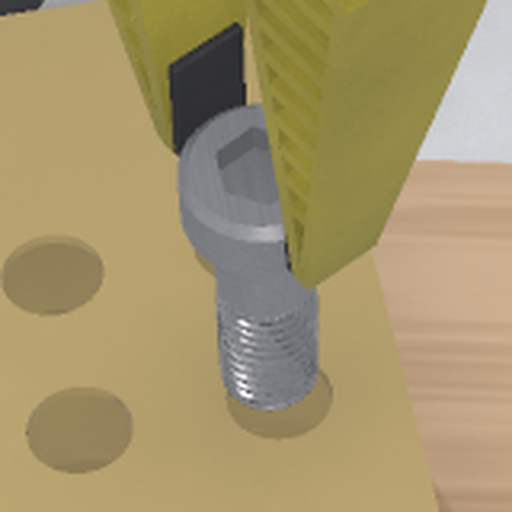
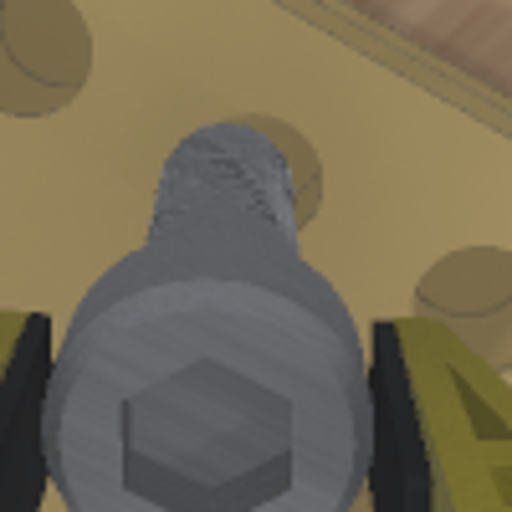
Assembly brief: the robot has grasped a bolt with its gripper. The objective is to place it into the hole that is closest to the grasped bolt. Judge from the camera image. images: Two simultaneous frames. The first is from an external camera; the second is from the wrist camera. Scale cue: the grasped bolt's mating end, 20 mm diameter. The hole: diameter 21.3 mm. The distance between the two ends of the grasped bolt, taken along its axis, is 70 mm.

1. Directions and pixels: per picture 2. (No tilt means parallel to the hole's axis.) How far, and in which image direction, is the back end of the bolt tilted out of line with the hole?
5° to the right
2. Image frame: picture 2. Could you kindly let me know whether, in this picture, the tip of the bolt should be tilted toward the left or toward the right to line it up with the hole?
The tip should be tilted toward the right.
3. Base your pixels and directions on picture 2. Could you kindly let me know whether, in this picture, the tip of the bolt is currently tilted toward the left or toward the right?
The tip is tilted toward the left.
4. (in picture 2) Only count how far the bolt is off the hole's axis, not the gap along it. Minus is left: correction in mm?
3.7 mm
